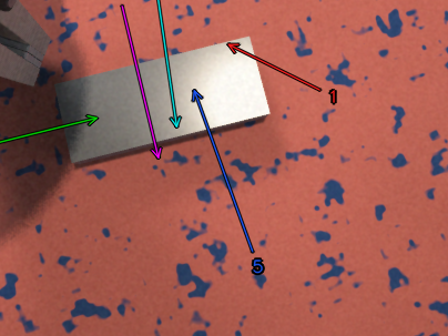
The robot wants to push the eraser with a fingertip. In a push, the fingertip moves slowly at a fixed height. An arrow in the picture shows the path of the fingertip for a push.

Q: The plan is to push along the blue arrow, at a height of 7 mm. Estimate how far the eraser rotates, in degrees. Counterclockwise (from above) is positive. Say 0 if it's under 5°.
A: 37
